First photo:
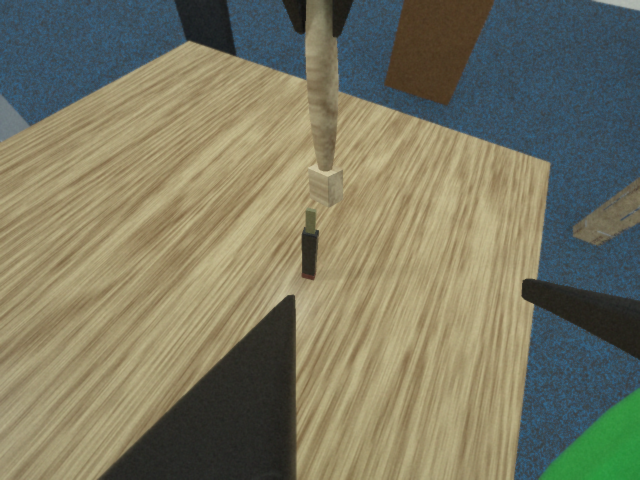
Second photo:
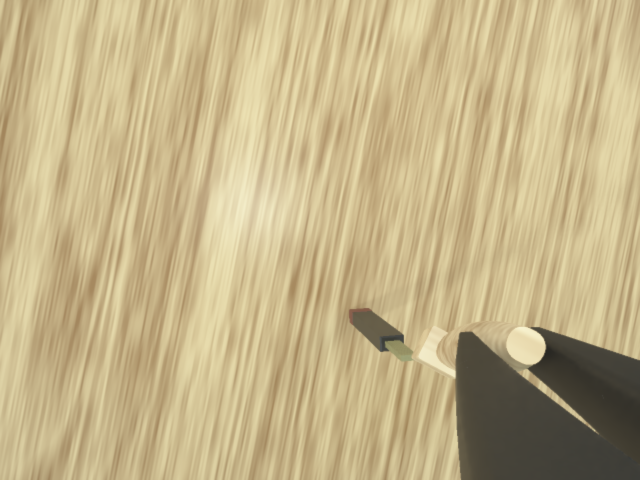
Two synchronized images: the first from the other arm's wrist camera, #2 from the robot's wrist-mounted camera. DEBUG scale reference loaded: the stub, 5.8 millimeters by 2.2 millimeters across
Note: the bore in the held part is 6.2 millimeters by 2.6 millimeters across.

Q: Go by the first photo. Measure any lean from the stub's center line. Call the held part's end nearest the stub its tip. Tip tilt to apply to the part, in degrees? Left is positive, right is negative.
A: +6°
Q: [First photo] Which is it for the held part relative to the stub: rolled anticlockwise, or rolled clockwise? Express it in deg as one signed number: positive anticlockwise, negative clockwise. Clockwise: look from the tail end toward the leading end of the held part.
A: -32
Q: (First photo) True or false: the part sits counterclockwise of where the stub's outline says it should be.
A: False.
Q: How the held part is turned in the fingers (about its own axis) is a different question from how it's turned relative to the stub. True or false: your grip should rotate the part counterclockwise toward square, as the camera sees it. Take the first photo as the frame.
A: True
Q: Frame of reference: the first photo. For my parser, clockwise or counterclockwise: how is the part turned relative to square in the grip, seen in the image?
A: clockwise
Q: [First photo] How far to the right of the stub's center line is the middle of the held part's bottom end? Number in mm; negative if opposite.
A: 8.0
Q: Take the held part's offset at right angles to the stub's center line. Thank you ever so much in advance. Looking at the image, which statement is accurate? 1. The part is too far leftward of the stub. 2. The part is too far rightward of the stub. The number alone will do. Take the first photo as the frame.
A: 2
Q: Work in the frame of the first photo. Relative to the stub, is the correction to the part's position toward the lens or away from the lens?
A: Toward the lens
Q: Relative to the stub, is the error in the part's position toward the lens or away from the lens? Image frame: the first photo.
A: Away from the lens
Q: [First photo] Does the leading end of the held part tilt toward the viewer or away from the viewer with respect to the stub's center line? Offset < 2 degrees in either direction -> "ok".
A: Toward
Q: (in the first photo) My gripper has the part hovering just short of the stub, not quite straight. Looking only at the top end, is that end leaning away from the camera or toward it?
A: Away from the camera.
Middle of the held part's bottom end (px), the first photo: (326, 199)
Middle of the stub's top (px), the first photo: (311, 209)
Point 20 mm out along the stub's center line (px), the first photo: (312, 184)
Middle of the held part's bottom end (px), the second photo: (437, 353)
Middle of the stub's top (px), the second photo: (409, 357)
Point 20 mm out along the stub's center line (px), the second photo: (428, 374)
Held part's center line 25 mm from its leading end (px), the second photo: (451, 352)
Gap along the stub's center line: 8.2 mm
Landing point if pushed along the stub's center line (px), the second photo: (429, 347)
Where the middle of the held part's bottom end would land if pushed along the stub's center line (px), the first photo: (325, 208)
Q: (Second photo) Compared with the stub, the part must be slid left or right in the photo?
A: Left
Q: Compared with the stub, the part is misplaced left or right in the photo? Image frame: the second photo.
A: Right
